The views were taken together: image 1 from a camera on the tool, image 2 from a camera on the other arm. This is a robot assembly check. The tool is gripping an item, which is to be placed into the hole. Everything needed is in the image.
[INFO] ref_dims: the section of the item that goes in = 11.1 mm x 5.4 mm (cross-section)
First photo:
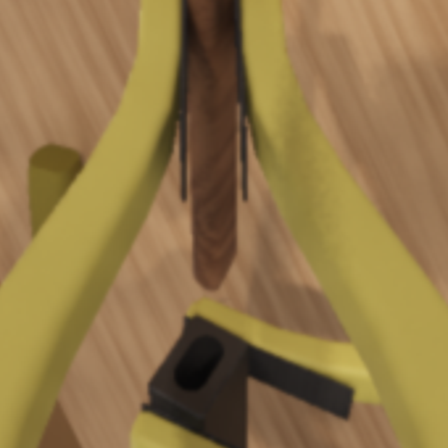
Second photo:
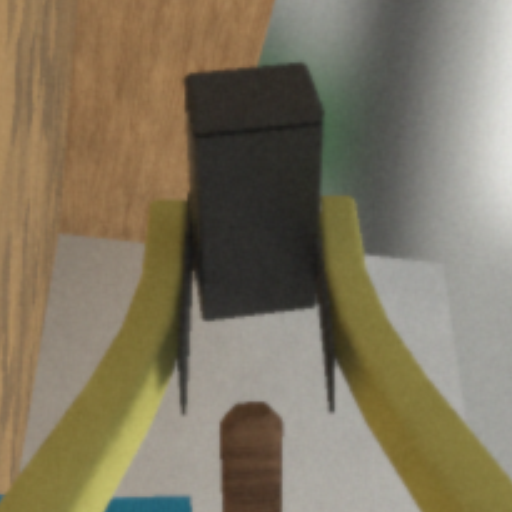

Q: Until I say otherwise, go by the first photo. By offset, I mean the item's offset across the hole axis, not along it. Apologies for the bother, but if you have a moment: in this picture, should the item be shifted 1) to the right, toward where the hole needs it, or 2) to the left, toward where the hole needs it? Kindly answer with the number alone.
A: 2

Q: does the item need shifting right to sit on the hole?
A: no

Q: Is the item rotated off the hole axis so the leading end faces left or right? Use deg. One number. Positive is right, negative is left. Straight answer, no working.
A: 0

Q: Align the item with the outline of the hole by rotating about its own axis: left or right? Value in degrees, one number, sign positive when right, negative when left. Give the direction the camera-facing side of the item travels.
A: -4
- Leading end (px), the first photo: (215, 276)
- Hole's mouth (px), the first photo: (198, 362)
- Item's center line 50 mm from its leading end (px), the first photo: (212, 63)
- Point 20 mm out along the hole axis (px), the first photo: (196, 294)
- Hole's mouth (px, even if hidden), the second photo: (253, 286)
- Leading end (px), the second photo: (250, 409)
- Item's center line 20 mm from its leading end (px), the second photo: (251, 481)
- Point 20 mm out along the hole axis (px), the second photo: (254, 370)
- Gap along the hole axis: 26 mm
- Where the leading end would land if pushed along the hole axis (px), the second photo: (249, 303)
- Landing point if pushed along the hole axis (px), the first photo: (217, 366)
